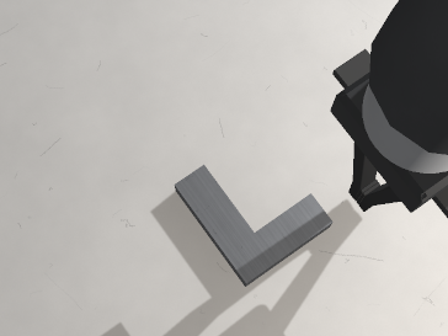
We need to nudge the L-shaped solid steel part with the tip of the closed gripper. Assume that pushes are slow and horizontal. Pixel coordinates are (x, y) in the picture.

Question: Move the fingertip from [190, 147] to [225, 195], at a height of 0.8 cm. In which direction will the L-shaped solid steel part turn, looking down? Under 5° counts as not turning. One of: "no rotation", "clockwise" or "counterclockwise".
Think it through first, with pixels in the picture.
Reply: In the picture, it goes mostly down.
The center of mass is at [249, 227].
The push's line passes through the center of mass.
Pushing down, through the center of mass, slides it with almost no turn.
Answer: no rotation
